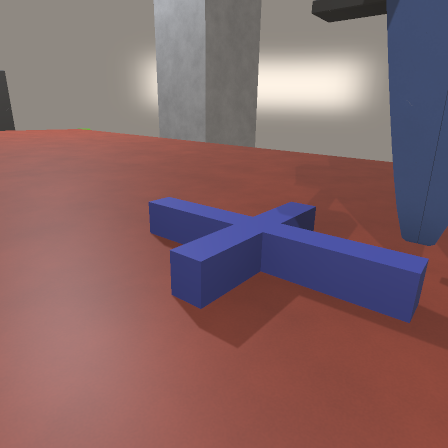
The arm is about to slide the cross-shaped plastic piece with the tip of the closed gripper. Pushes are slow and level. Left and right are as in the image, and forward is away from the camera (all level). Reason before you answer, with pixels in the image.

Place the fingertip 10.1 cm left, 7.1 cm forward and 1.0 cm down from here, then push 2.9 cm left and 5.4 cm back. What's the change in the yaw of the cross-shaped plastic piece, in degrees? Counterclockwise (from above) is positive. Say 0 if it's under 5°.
Center of mass: (256, 242)
Path: (224, 216) to (174, 244)
Looking along the push, its line passes 4.6 cm right of the center of mass.
Pushing on the right turns it counterclockwise.
Answer: 25
